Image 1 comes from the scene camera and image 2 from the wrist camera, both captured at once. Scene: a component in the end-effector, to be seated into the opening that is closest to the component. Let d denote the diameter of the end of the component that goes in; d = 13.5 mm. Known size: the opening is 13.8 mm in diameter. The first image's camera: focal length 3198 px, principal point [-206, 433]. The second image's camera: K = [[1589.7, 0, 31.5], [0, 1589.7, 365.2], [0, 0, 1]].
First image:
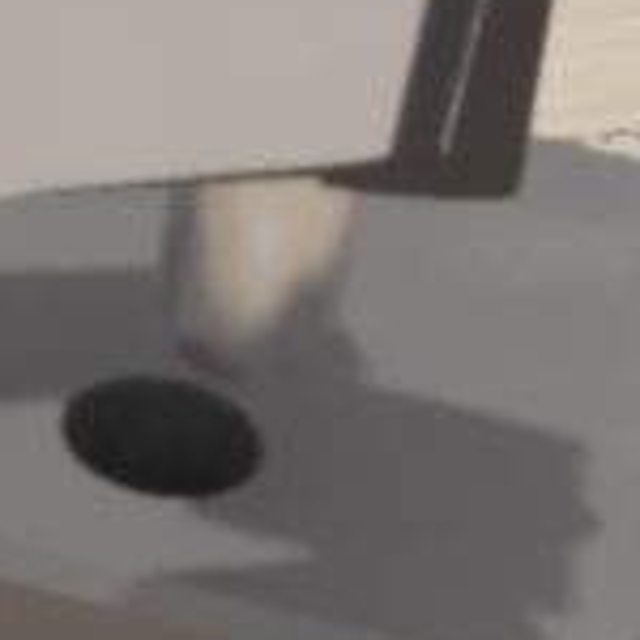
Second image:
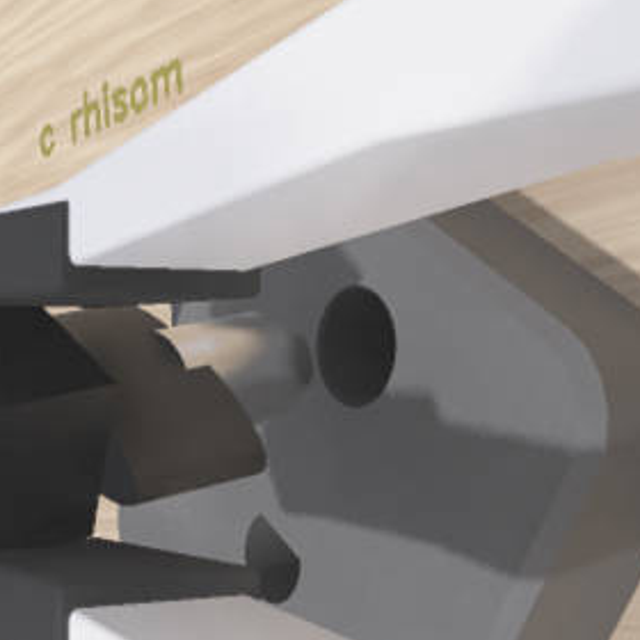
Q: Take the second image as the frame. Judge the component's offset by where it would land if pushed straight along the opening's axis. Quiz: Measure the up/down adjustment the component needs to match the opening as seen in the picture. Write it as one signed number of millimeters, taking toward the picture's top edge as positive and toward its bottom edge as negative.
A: +2 mm
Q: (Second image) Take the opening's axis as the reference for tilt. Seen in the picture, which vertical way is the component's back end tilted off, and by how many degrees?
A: Down, 10.1°
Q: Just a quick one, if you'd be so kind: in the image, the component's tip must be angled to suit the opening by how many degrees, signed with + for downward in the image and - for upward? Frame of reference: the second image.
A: +10.1°
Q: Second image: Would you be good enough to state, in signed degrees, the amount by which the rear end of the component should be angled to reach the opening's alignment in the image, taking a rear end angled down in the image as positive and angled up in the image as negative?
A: -10.1°
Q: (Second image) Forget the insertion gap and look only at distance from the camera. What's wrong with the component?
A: Too far from the camera.
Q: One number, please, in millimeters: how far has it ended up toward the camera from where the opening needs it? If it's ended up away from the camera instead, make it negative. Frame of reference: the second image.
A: -6 mm
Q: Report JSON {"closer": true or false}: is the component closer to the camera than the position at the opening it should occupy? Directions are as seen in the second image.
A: {"closer": false}
